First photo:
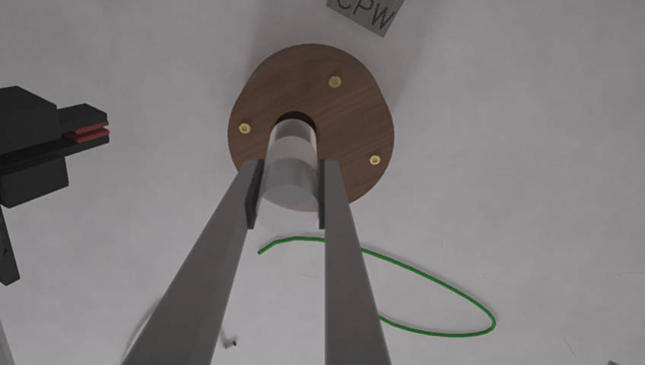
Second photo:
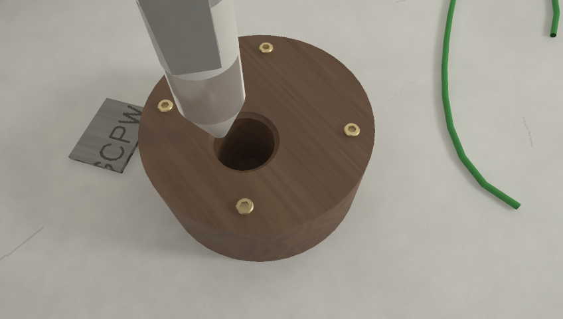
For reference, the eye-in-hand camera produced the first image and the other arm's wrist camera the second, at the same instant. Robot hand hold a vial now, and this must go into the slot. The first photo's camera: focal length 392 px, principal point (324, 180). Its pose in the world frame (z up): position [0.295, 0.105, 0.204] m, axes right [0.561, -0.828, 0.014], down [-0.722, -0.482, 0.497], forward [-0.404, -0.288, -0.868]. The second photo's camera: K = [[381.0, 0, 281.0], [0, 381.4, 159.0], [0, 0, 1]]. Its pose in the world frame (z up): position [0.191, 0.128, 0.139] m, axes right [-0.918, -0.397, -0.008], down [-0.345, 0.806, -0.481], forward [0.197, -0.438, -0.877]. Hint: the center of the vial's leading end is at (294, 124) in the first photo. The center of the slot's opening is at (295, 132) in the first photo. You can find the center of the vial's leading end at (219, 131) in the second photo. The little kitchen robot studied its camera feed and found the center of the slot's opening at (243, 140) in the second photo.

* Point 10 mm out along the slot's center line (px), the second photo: (240, 123)
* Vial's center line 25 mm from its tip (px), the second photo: (205, 75)
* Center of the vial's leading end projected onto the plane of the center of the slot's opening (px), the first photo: (294, 119)
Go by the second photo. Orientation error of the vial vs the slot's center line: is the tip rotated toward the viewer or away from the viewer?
Toward
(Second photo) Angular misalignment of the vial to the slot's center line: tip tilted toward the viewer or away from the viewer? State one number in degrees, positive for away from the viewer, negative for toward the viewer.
-2
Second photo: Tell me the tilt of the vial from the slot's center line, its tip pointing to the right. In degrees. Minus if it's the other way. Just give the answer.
-1
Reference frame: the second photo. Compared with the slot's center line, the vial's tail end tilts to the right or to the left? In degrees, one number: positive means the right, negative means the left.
1
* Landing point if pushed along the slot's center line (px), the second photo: (223, 143)
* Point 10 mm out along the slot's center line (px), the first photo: (293, 141)
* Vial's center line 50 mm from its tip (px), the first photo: (290, 182)
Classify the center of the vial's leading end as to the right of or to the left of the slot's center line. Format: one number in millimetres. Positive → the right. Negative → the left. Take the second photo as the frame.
-7
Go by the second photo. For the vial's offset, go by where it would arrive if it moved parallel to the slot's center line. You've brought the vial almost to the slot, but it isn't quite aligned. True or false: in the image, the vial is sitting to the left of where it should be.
True
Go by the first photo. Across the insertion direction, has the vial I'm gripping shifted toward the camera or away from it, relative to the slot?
It has shifted toward the camera.
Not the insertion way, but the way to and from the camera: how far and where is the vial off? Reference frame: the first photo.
7 mm too close to the camera
